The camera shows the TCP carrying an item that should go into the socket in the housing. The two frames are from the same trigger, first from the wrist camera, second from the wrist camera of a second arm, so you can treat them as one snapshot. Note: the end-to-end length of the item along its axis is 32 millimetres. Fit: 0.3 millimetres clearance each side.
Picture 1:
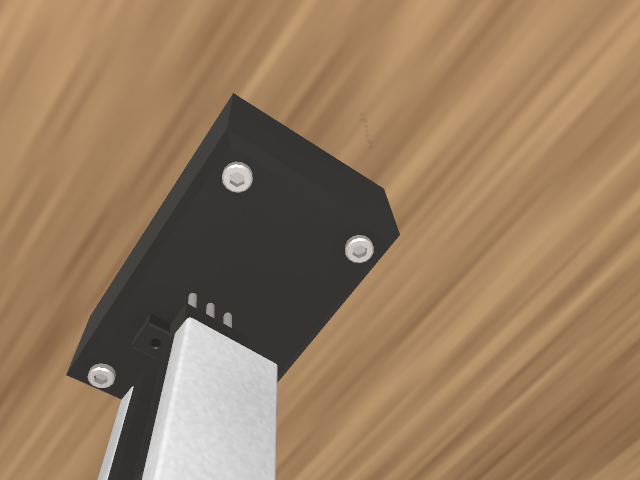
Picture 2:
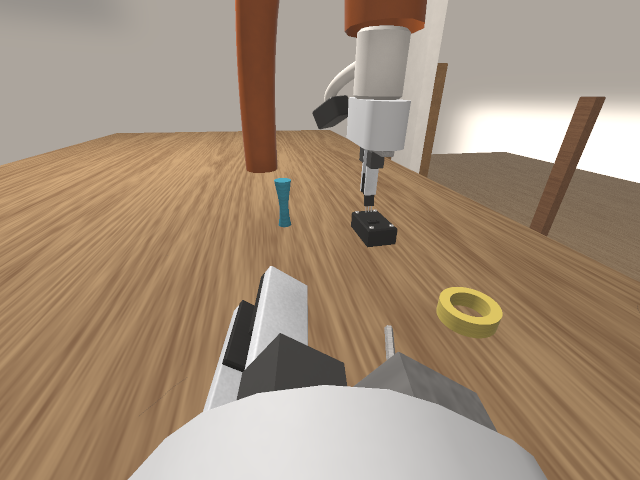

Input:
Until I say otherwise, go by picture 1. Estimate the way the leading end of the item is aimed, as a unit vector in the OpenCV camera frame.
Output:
[-0.13, -0.38, 0.91]
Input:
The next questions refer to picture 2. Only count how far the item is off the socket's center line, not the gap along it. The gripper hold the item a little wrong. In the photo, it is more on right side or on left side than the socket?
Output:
Left side
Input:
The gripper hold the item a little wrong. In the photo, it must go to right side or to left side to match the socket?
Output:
Right side
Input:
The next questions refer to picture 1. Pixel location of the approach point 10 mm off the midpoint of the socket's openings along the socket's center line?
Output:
(165, 387)
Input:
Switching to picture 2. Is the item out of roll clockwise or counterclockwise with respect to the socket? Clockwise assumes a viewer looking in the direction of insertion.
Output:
clockwise
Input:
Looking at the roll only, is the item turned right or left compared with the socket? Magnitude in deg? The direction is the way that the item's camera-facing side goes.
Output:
2° left
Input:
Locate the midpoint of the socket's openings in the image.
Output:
(373, 220)
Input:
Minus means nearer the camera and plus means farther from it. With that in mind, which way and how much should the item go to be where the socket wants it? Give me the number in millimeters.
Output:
-13.9 mm
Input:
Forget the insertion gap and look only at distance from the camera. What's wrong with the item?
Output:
Too far from the camera.
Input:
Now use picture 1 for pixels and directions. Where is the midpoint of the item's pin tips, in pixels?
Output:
(210, 306)
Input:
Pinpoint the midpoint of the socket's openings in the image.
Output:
(172, 351)
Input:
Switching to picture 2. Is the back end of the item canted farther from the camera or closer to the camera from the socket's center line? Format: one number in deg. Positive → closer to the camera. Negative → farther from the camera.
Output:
-7
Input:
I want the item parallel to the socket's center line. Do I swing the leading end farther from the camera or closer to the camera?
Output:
farther
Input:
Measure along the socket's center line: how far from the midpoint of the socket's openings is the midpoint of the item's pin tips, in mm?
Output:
5.0 mm
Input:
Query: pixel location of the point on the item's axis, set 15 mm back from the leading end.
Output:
(368, 200)
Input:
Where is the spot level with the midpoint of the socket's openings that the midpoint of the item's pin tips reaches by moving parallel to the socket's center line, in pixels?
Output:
(368, 215)
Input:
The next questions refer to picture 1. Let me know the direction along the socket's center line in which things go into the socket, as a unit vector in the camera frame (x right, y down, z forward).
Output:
[-0.06, -0.48, 0.88]
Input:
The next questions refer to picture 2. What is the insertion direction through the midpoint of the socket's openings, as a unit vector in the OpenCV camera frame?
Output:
[-0.01, 0.89, 0.46]
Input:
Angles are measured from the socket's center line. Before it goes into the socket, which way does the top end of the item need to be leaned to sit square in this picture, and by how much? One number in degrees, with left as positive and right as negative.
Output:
-3°
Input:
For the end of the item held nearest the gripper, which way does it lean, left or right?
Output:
left
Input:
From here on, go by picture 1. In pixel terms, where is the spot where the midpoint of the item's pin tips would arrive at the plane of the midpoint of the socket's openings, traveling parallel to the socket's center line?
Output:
(212, 290)
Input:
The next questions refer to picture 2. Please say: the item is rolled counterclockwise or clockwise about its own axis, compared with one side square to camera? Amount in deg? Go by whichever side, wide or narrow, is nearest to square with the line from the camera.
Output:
Unclear from this view: probably between 7° clockwise and 62° counterclockwise. A closer look or another angle would help.
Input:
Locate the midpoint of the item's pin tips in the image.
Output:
(368, 212)
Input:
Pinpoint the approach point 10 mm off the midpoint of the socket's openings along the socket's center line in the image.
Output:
(374, 212)
